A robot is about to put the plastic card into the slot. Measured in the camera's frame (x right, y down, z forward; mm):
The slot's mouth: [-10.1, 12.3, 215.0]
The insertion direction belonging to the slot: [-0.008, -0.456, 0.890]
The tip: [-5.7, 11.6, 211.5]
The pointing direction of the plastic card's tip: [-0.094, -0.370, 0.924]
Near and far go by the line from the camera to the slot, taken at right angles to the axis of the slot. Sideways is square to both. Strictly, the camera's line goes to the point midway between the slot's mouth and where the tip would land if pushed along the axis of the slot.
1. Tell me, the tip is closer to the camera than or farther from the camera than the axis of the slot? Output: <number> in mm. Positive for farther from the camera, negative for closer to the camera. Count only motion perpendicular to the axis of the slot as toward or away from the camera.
-2.4
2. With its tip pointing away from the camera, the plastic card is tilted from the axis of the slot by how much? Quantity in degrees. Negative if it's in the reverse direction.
6
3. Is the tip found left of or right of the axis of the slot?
Right
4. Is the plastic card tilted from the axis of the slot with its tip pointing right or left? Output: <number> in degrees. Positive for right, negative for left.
-5
